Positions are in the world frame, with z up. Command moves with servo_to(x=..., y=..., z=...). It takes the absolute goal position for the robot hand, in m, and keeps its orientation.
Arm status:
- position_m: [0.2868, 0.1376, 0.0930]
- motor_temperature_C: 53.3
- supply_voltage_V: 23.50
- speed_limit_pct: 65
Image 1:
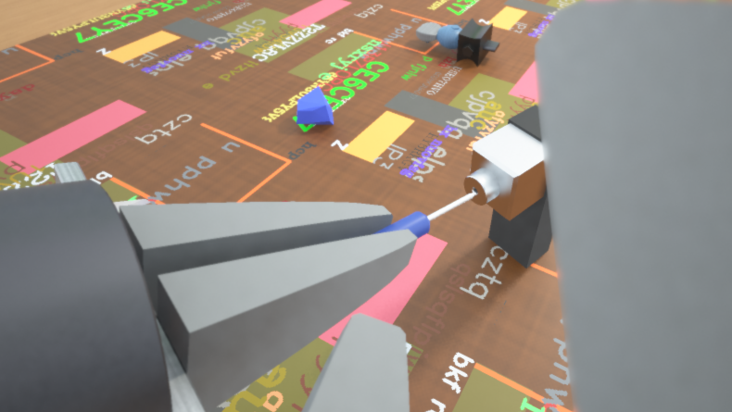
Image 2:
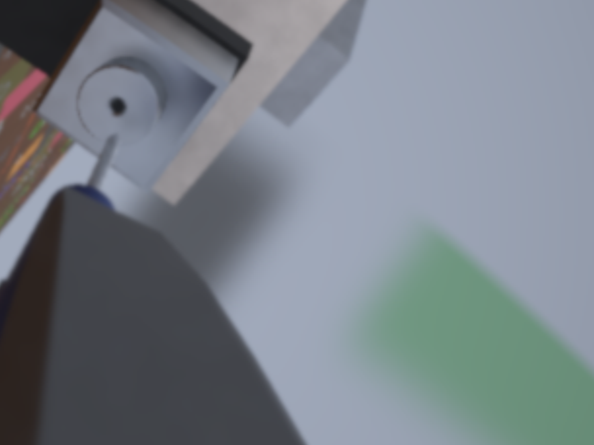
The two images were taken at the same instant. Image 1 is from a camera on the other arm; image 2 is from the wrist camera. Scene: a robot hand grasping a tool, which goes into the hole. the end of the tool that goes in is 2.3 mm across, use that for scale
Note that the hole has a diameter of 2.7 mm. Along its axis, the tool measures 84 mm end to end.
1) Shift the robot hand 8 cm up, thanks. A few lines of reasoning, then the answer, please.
Now at [0.2868, 0.1376, 0.0930]
Move by [0.0000, 0.0000, 0.0800]
x: 0.2868 + 0.0000 = 0.2868
y: 0.1376 + 0.0000 = 0.1376
z: 0.0930 + 0.0800 = 0.1730
So: servo_to(x=0.2868, y=0.1376, z=0.1730)

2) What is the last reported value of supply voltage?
23.50 V
